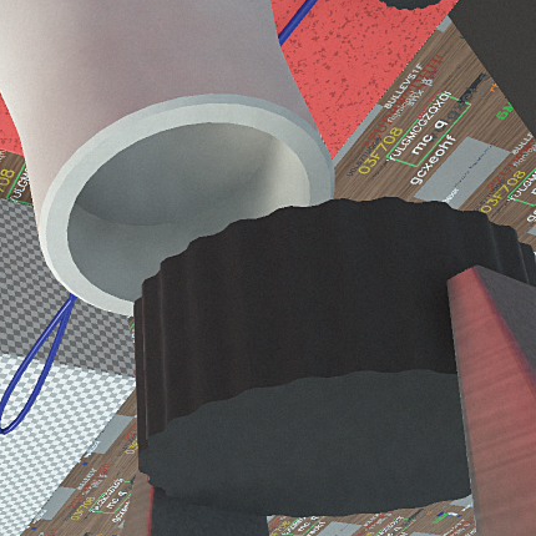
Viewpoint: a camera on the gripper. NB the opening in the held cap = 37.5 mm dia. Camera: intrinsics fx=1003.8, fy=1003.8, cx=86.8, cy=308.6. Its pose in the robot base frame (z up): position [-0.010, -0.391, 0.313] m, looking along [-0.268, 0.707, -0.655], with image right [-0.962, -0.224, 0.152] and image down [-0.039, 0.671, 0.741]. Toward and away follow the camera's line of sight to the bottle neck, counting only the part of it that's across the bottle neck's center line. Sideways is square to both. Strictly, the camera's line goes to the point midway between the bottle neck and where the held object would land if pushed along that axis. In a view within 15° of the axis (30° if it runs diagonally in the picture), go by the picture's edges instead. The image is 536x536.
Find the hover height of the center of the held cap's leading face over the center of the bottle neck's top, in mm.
18
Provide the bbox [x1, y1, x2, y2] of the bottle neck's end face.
[46, 103, 330, 317]
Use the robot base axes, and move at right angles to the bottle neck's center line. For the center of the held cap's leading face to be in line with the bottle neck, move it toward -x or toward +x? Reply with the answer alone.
+x
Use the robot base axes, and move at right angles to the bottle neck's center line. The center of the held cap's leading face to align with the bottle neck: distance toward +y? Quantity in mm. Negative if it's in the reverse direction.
+5
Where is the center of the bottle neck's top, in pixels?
(189, 221)
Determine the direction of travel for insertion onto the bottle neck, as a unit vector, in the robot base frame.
[0.00, 0.00, -1.00]
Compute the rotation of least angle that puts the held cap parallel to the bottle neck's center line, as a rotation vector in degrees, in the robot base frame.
[15, -5, 0]
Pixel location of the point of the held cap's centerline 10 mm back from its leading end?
(340, 393)
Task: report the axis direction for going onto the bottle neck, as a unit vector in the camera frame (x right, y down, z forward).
[-0.15, -0.74, 0.65]
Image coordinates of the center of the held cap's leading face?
(328, 307)
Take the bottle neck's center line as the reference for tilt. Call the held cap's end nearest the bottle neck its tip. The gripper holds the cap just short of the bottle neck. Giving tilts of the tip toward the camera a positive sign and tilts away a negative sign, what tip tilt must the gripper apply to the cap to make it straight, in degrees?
-9.8°
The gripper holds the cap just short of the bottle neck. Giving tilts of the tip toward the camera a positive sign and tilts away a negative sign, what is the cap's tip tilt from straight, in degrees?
+9.8°
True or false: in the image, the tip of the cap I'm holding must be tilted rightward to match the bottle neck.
False
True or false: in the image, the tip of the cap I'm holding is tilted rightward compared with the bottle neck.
True
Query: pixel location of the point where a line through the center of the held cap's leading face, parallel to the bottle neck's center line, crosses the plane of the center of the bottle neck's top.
(282, 197)
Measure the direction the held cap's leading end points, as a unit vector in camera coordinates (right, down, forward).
[0.00, -0.88, 0.47]
